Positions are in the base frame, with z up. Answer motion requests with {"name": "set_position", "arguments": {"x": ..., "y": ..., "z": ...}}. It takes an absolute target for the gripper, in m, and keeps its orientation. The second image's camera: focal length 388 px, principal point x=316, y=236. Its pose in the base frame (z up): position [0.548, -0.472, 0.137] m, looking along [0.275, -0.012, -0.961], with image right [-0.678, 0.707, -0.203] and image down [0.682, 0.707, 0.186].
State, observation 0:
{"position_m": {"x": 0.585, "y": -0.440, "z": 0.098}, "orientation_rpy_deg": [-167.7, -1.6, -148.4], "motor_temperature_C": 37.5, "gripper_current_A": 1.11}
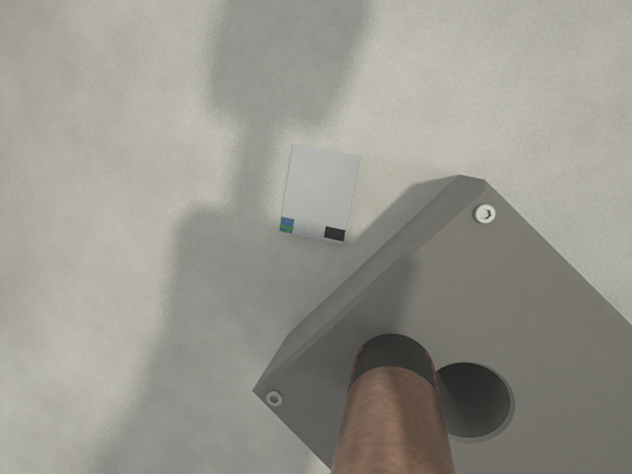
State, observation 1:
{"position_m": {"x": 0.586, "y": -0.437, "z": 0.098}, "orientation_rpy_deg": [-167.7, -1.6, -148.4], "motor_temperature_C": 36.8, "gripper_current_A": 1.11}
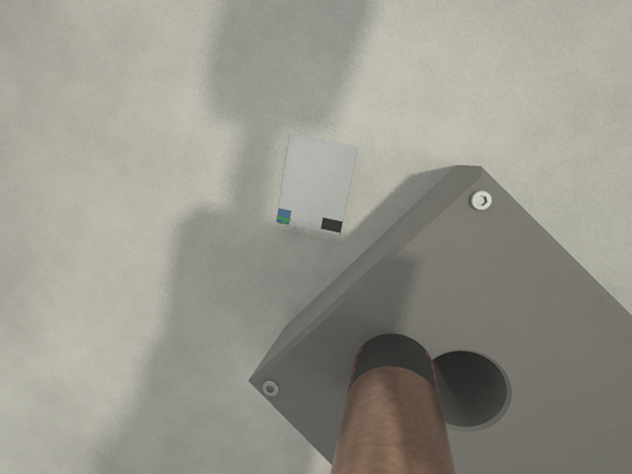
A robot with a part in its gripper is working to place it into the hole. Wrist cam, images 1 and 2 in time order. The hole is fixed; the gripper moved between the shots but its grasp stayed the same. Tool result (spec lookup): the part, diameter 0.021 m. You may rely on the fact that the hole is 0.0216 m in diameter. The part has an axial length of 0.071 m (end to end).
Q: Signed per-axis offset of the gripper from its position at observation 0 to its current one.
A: {"x": 0.001, "y": 0.003, "z": 0.000}
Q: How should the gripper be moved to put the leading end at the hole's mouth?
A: {"name": "set_position", "arguments": {"x": 0.577, "y": -0.422, "z": 0.098}}
